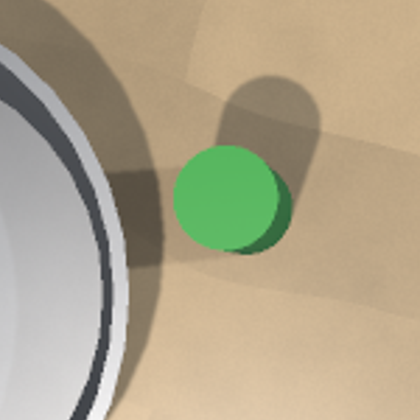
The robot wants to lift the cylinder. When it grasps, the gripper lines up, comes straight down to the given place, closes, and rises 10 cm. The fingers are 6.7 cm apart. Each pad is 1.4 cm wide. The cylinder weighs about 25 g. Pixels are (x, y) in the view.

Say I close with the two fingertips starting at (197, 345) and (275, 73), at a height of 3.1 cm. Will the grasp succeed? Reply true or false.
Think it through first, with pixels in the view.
Way in: clear.
The fingers overlap it by 3.4 cm from their tips.
Width at the pads: 2.2 cm
Once gripped, the pads press on it head-on.
Weight: about 25 g
Center of mass: (236, 203), 0.0 cm horizontally from the middle of where it's gripped
The pads can hold that.
Answer: true
